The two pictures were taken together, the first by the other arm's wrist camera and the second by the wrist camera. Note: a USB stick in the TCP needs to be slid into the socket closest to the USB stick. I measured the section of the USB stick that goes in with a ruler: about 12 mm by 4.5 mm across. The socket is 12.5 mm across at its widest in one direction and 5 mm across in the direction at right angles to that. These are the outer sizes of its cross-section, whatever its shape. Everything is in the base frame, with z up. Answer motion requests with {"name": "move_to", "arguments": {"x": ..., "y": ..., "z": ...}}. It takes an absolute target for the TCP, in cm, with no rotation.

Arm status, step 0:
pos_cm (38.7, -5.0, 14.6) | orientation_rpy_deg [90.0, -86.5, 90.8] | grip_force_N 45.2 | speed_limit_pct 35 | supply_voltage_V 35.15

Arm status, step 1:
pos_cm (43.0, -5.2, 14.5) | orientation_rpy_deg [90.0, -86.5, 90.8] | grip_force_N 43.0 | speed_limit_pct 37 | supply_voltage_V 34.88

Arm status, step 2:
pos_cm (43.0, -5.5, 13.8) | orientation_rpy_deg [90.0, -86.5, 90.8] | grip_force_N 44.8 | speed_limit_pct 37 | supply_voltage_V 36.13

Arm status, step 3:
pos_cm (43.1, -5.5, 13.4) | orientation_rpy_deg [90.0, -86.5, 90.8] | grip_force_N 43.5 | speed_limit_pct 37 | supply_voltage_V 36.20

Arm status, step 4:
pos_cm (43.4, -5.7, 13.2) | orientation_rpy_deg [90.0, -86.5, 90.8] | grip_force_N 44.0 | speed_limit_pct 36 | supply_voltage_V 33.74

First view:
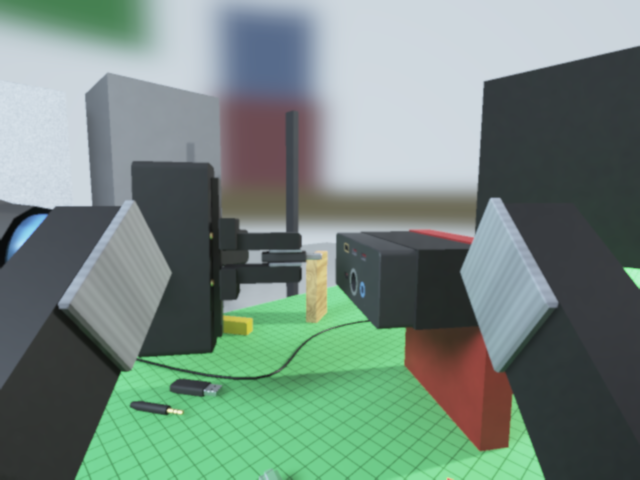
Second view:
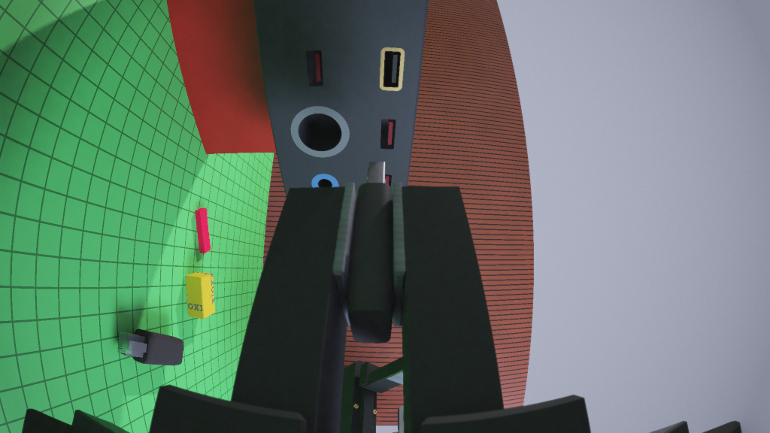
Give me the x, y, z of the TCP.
(43.4, -5.7, 13.2)
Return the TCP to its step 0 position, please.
{"name": "move_to", "arguments": {"x": 38.7, "y": -5.0, "z": 14.6}}
